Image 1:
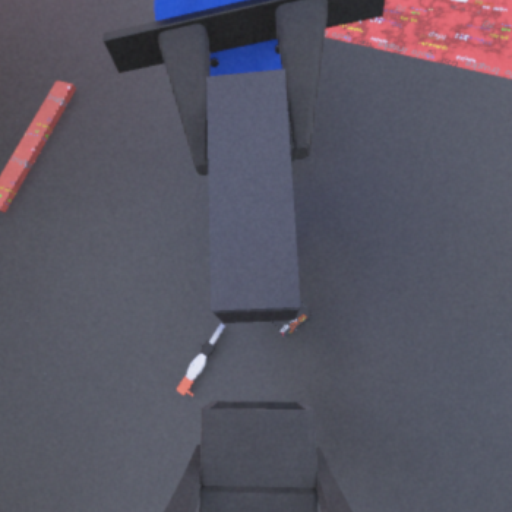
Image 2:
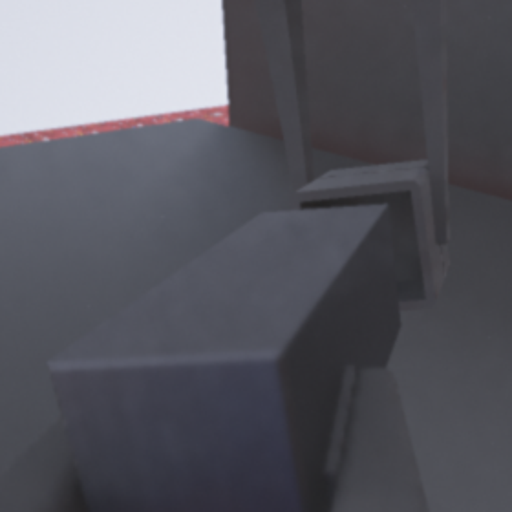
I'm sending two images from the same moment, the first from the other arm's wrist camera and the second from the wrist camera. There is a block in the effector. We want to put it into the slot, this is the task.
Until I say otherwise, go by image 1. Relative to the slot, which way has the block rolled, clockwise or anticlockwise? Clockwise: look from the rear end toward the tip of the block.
Clockwise

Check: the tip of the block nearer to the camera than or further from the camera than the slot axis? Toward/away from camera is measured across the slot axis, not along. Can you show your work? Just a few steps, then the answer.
Image 1: tip at (257, 317), slot at (257, 405)
Image 2: tip at (333, 269), slot at (363, 251)
Let g be the gap along the axis, d the offset away from image 1's camera, and s the offset to the right in image 1
s ≈ 0.2 mm
In image 1 it looks 29.2 mm out along the axis: 1.0 g + 0.08 d = 29.2
In image 2 it looks -2.7 mm across the axis (right is positive): 0.73 d - 0.69 s = -2.7
Solving: g = 29.5 mm, d = -3.5 mm
So: Nearer

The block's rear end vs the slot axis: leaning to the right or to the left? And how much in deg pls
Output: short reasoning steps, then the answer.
Tip at (257, 317)
50 mm back along its center line: (251, 184)
If it were straight, that would be at (256, 183)
The difference has a component of 4.6 px to the left
At about 2.69 px/mm, that's 4.6 / 2.69 = 1.7 mm
Its rear end leans asin(1.7 / 50) = 2° that way, so its tip points to the right
So: Left, 2 deg

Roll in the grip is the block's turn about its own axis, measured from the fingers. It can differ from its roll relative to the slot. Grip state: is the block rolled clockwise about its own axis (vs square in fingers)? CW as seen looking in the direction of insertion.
No

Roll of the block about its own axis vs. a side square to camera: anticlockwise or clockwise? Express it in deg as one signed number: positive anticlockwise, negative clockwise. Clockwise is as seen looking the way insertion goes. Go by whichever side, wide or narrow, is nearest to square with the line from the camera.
-2

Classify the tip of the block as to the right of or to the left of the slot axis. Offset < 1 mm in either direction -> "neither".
neither
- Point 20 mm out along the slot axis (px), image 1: (256, 345)
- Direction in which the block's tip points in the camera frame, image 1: [0.03, 0.98, -0.21]
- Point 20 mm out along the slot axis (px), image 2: (346, 272)
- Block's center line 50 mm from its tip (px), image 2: (271, 352)
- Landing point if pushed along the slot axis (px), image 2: (360, 238)
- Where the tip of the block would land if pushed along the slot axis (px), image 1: (258, 405)
